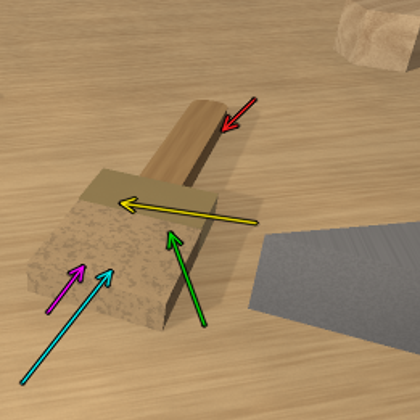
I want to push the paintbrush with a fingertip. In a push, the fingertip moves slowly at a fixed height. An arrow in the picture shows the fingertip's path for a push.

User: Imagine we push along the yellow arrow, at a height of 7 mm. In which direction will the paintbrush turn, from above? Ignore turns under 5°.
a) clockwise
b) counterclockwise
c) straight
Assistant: a
